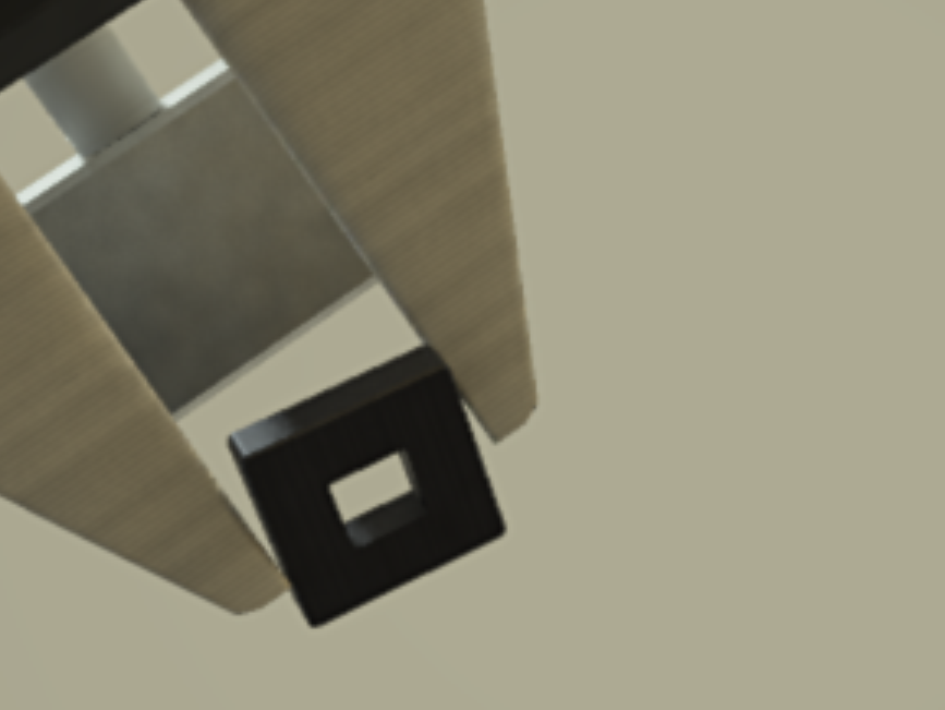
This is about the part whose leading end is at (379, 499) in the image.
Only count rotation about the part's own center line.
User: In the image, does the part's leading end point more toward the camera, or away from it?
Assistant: toward
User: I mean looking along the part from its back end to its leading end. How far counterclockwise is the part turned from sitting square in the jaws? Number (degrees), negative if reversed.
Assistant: 11.4
